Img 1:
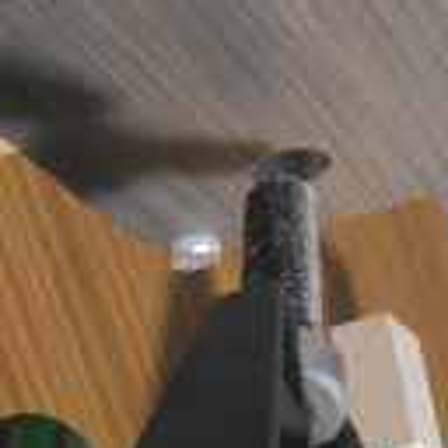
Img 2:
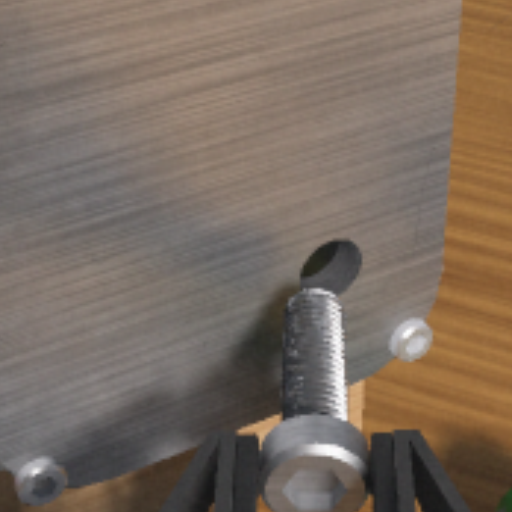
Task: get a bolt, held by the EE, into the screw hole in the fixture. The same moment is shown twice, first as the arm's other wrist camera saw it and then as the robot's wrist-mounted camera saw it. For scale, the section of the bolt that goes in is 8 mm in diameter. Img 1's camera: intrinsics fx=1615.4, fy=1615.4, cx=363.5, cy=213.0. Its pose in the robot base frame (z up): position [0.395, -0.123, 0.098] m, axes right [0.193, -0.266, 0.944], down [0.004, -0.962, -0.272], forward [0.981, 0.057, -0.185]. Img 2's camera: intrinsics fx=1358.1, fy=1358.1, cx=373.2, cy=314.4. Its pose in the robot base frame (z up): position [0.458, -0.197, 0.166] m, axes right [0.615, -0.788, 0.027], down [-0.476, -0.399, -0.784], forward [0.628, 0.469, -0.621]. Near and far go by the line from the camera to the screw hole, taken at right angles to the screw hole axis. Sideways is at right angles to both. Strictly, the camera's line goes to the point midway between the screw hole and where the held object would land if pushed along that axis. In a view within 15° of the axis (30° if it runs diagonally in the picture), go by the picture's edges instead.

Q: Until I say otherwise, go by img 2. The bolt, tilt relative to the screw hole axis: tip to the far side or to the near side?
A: far side

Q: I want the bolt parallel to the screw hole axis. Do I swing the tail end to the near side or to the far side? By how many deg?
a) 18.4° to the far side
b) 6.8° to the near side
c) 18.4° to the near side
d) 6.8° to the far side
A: a

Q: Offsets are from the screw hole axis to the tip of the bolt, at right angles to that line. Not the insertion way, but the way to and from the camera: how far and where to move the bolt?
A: 3.7 mm farther from the camera

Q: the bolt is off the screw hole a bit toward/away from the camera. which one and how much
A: toward, 3.7 mm

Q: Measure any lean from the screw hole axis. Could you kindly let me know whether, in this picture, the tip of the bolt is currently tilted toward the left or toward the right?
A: The tip is tilted toward the right.

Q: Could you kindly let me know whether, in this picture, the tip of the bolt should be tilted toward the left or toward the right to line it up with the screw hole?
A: The tip should be tilted toward the left.
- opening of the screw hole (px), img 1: [288, 168]
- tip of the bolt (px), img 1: [281, 203]
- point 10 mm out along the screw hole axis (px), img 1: [303, 250]
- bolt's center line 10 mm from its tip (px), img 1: [280, 263]
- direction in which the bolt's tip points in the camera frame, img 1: [-0.04, -0.61, 0.79]
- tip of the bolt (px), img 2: [314, 311]
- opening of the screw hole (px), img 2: [331, 270]
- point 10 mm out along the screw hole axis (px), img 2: [371, 311]
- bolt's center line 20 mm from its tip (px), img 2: [314, 417]
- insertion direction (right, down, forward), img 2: [-0.53, -0.54, 0.66]
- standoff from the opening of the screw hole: 6.7 mm
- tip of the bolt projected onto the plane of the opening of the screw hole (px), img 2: [288, 284]
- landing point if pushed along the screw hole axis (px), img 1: [271, 147]
